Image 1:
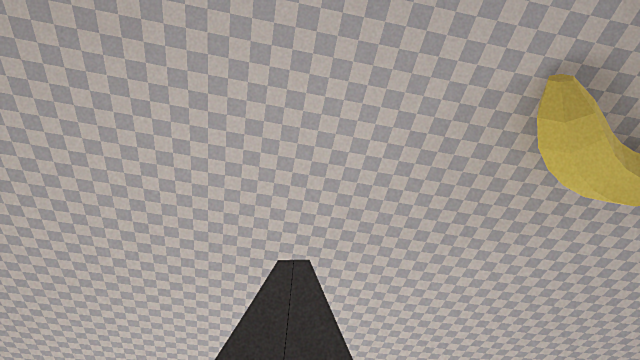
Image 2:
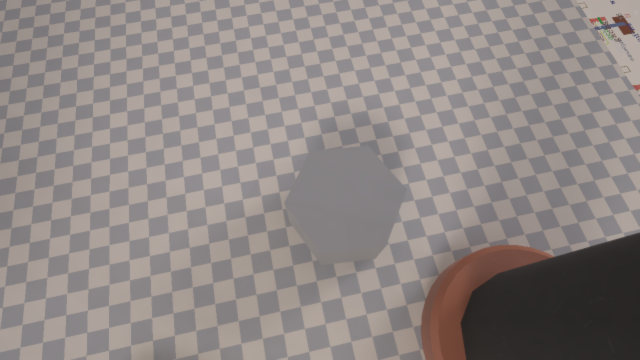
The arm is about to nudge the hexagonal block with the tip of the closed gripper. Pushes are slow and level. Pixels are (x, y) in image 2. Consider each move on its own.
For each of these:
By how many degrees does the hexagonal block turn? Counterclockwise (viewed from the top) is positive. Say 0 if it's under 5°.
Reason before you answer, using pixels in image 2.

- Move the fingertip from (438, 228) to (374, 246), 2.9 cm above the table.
Center of mass: (343, 207)
Looking along the push, its line passes 2.6 cm left of the center of mass.
Pushing on the left turns it clockwise.
Answer: -25

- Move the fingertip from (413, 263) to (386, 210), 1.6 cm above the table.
Center of mass: (343, 207)
Looking along the push, its line passes 2.1 cm right of the center of mass.
Pushing on the right turns it counterclockwise.
Answer: 15

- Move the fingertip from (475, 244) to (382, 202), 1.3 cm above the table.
Center of mass: (343, 207)
Looking along the push, its line passes 1.4 cm right of the center of mass.
Pushing on the right turns it counterclockwise.
Answer: 16

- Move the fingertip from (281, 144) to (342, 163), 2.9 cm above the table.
Center of mass: (343, 207)
Looking along the push, its line passes 1.9 cm left of the center of mass.
Pushing on the left turns it clockwise.
Answer: -27

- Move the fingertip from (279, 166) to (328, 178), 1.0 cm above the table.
Center of mass: (343, 207)
Looking along the push, its line passes 1.7 cm left of the center of mass.
Pushing on the left turns it clockwise.
Answer: -30
